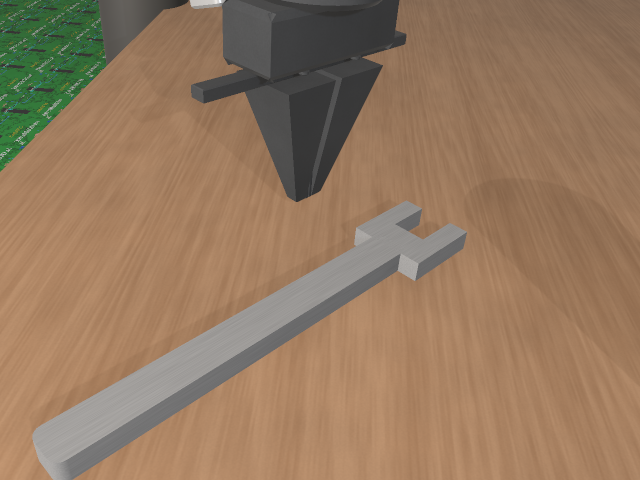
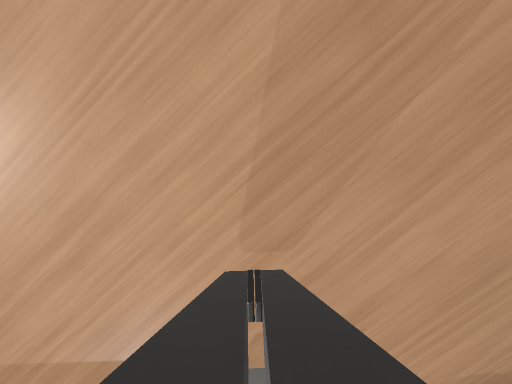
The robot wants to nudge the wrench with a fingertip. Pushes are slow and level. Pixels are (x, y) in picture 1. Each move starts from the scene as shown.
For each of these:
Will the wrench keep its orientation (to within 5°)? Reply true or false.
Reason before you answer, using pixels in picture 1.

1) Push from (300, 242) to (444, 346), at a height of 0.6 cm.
Center of mass: (303, 303)
Looking along the push, its line passes 2.7 cm left of the center of mass.
Pushing on the left turns it clockwise.
Answer: false

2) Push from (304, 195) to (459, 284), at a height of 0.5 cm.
Center of mass: (303, 303)
Looking along the push, its line passes 6.2 cm left of the center of mass.
Pushing on the left turns it clockwise.
Answer: false

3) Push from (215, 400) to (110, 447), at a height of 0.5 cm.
Center of mass: (303, 303)
Looking along the push, its line passes 2.7 cm left of the center of mass.
The fingertip meets that side 79° from head-on, so it slides along it, and the force ends up near the center of mass.
Answer: true
